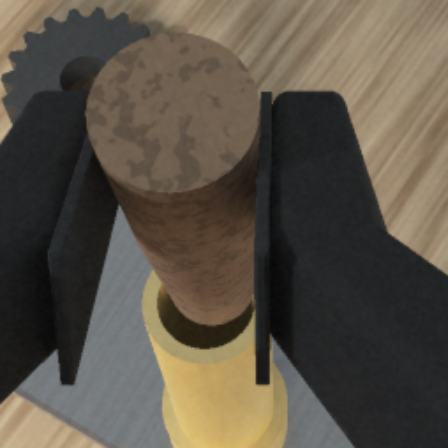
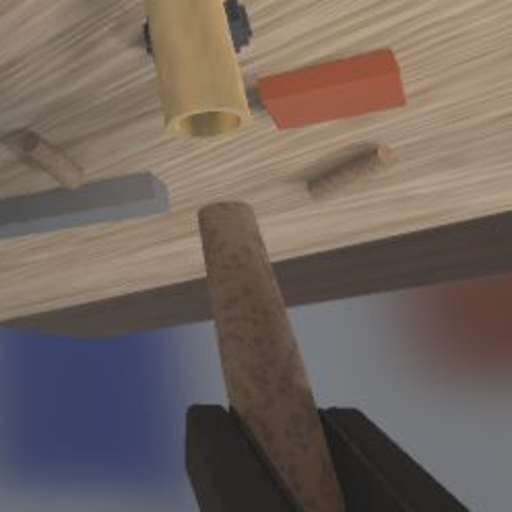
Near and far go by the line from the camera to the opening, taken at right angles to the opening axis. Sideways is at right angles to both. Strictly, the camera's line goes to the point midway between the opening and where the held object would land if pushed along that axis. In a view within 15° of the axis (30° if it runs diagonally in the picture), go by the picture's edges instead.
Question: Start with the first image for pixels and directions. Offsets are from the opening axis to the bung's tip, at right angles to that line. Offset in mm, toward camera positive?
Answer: 4.4 mm
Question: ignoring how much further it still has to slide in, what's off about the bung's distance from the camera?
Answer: it's too close
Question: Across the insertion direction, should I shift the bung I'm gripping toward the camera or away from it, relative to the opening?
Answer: I should shift it away from the camera.
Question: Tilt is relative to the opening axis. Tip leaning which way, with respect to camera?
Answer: Away from the camera.
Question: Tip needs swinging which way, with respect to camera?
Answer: Toward the camera.
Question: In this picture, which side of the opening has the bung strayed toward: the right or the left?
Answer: It has strayed toward the right.
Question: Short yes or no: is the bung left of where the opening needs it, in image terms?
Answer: No
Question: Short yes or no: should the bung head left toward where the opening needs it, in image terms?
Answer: Yes
